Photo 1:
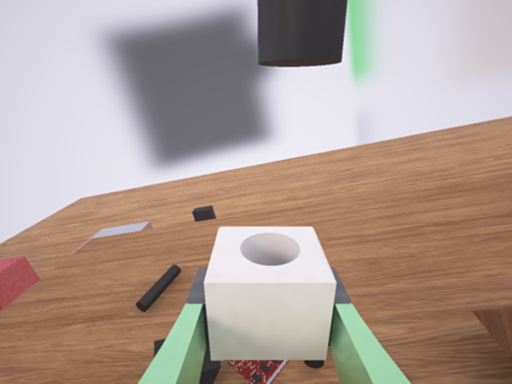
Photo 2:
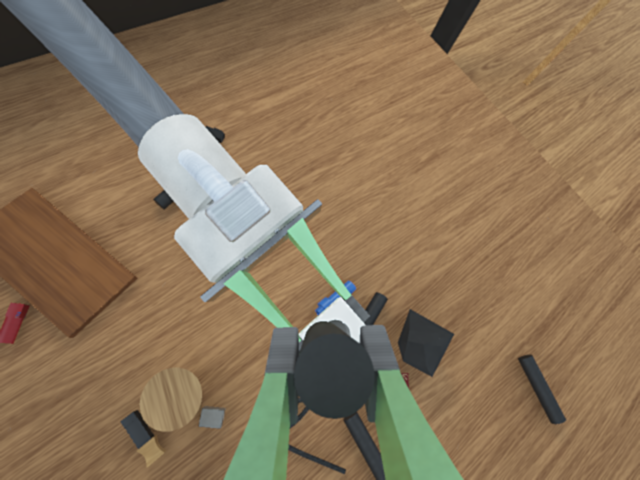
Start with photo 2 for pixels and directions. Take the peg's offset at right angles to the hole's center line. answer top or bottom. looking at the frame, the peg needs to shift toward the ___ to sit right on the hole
bottom
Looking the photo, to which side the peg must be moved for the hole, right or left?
Right
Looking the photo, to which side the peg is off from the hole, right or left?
Left
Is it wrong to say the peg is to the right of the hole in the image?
Yes
